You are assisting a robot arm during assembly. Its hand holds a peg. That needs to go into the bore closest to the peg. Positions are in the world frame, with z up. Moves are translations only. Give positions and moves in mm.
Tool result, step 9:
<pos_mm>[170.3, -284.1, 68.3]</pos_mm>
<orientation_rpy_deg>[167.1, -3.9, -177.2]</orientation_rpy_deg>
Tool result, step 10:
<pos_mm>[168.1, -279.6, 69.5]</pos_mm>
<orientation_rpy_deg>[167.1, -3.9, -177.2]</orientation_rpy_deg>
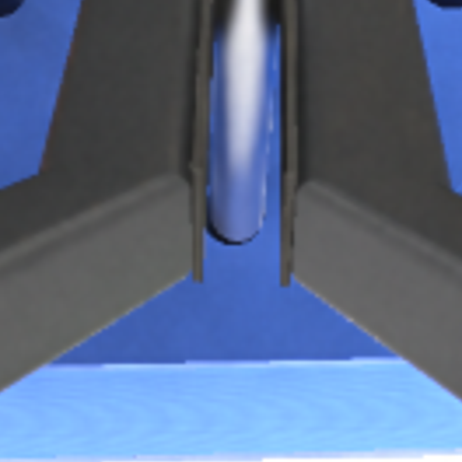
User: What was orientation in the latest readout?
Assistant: [167.1, -3.9, -177.2]
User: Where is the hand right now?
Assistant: [168.1, -279.6, 69.5]
